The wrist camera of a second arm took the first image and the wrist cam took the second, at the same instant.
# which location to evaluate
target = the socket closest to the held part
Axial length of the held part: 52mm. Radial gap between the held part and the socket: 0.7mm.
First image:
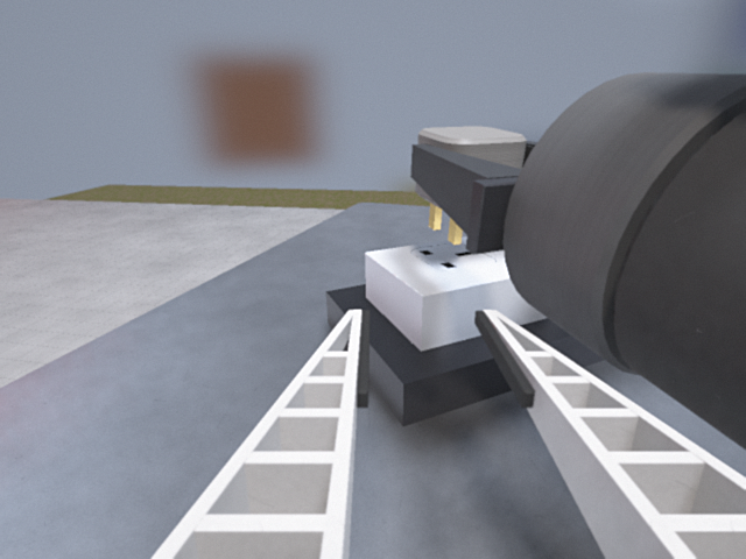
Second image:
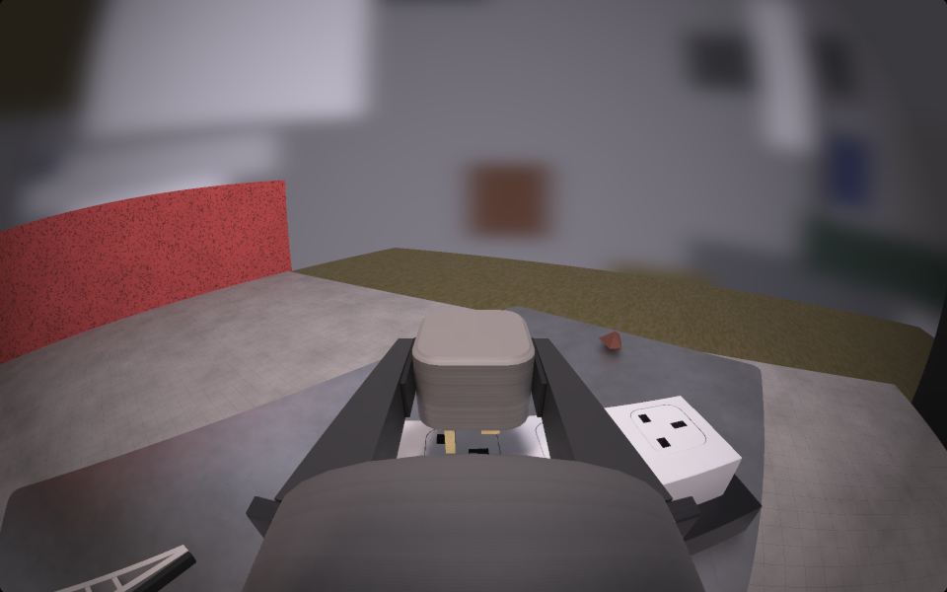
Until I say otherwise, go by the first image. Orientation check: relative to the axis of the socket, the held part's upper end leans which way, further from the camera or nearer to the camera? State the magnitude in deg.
4° nearer
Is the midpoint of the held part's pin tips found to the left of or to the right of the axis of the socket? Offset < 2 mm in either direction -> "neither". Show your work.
Tip at (459, 233), socket at (452, 256)
Gap along the axis ≈ 11.4 mm
Pushed straight in, it lands at (458, 253)
Its miss has a component of 6.2 px to the right
Scale that way ≈ 1.89 px/mm
Offset = 6.2 / 1.89 = 3.3 mm
Answer: right
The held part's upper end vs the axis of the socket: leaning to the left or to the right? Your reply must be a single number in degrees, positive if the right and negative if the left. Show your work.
Tip at (459, 233)
50 mm back along its center line: (470, 135)
If it were straight, that would be at (465, 134)
The difference has a component of 4.5 px to the right
At about 2.11 px/mm, that's 4.5 / 2.11 = 2.1 mm
Its upper end leans asin(2.1 / 50) = 2° that way, so its tip points to the left
Answer: 2
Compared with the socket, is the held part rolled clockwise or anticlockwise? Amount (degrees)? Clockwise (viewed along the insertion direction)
4° clockwise
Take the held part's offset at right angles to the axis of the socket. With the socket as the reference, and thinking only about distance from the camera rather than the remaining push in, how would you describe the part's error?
Further from the camera than the target
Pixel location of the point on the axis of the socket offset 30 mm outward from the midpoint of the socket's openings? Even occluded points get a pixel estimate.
(455, 200)
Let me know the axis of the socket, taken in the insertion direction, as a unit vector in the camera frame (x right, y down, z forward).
[0.02, 0.92, 0.38]
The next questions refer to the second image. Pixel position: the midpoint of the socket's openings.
(462, 453)
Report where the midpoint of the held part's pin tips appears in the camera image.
(473, 431)
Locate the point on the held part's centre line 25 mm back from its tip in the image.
(473, 388)
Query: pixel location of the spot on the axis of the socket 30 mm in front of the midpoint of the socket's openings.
(461, 401)
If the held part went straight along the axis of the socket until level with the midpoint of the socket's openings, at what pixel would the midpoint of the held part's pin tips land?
(473, 450)
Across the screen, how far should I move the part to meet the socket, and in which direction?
5.1 mm to the left
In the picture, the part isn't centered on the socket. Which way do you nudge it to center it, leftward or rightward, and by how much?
Leftward, 5.1 mm
